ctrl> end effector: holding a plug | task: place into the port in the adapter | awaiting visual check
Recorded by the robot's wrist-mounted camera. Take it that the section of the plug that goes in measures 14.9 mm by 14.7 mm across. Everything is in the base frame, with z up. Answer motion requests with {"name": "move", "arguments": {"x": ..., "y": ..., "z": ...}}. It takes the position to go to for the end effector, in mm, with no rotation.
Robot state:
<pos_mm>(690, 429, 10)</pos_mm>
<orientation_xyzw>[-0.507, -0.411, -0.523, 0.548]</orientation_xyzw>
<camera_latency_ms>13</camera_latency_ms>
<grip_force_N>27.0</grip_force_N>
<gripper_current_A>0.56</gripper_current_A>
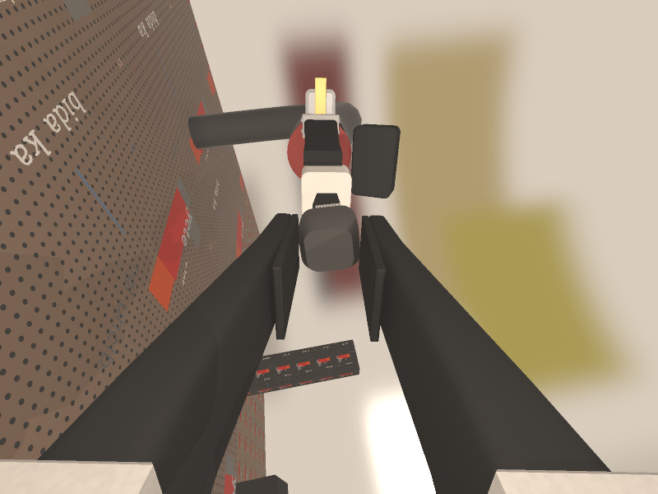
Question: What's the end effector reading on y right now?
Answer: 429

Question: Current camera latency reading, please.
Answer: 13 ms
